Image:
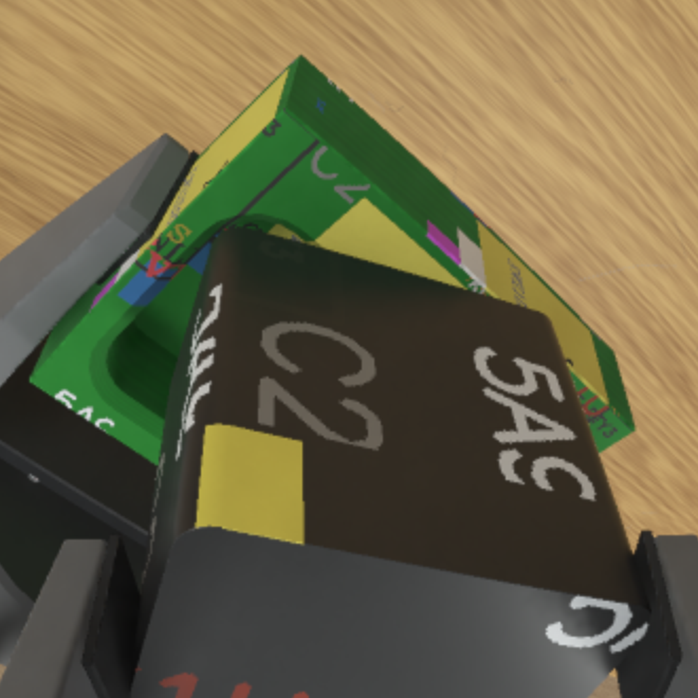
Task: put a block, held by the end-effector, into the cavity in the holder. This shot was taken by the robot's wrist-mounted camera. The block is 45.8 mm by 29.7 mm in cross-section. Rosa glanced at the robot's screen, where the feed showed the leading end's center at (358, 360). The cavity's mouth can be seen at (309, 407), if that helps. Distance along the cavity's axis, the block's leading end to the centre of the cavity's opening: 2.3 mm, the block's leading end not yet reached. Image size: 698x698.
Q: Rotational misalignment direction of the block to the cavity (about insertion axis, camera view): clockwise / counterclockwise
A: counterclockwise
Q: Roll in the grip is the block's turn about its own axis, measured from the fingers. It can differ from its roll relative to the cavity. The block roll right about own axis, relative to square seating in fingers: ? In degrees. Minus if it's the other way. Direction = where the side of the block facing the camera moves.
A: 21
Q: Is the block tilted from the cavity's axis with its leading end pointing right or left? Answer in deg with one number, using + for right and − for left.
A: -5
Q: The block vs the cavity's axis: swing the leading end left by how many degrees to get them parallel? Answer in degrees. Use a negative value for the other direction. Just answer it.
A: -5
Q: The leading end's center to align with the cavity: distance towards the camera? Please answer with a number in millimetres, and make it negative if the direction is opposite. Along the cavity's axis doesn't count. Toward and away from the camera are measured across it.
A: -10.8
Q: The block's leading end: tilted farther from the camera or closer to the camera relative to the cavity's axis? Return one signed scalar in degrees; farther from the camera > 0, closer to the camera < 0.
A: 1
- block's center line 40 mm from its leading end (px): (380, 601)
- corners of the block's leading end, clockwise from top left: (219, 220), (562, 318), (470, 474), (164, 405)
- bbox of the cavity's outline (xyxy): [84, 206, 530, 555]
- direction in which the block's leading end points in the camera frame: [-0.08, -0.70, 0.71]
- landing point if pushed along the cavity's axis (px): (359, 350)
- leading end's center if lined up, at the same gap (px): (307, 418)
